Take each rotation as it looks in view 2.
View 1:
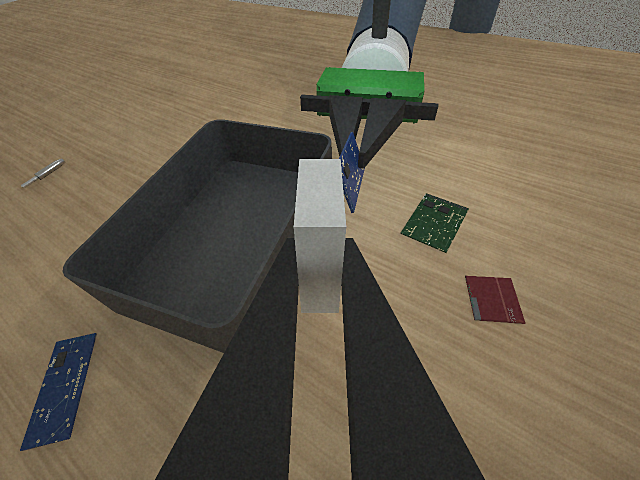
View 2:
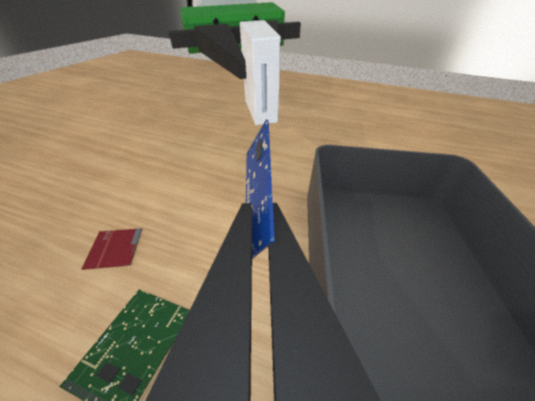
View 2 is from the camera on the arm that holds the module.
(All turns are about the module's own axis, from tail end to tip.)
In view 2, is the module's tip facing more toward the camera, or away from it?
away
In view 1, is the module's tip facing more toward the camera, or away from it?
toward
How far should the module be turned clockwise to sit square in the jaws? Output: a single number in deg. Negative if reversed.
-24
